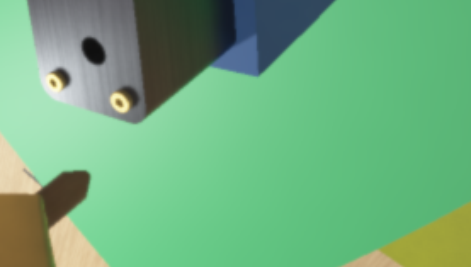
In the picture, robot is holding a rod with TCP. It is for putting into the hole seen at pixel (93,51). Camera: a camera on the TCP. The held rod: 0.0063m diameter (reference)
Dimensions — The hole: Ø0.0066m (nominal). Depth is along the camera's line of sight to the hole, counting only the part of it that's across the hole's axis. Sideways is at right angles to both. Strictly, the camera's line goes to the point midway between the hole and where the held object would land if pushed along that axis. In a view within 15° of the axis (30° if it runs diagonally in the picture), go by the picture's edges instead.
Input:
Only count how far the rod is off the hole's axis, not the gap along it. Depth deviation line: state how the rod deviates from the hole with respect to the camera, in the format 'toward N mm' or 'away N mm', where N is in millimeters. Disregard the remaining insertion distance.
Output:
toward 7 mm
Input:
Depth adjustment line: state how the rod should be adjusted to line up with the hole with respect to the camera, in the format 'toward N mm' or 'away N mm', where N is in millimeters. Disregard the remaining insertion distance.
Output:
away 7 mm
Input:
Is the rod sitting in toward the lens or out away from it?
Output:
in
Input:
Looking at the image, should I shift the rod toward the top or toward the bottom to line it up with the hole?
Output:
Shift it toward the top of the image.
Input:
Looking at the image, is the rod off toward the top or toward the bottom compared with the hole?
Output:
It's off toward the bottom of the image.
